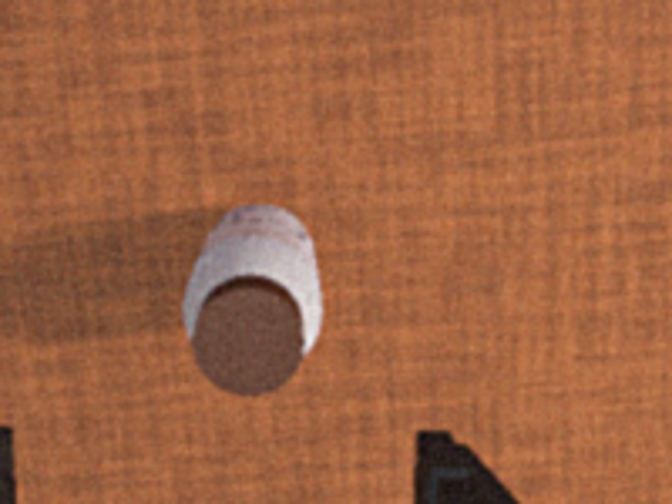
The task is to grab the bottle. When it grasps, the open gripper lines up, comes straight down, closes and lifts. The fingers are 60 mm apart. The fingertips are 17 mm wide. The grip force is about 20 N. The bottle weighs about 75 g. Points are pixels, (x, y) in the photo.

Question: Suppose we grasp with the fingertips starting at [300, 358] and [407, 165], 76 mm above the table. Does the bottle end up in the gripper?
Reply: No
